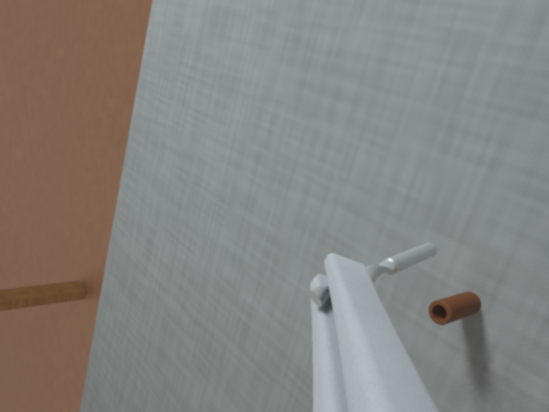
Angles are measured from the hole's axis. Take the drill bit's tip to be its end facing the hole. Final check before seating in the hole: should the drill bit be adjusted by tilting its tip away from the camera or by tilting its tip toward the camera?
It should be adjusted by tilting its tip 3° toward the camera.
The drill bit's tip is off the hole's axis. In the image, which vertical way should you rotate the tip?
Down
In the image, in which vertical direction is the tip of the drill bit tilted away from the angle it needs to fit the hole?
Up
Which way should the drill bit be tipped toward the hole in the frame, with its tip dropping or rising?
dropping
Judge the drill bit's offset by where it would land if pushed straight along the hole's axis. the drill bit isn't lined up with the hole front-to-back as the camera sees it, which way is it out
forward, toward the camera
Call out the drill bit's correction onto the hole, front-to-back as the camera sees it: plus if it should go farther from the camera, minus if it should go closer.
+13.5 mm
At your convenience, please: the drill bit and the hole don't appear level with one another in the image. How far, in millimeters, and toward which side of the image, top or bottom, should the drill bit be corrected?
Toward the bottom, 20.4 mm
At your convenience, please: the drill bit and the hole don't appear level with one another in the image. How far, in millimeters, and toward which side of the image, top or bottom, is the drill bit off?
Toward the top, 20.4 mm
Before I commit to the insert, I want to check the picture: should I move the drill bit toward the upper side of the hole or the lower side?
Move it toward the lower side in the picture.
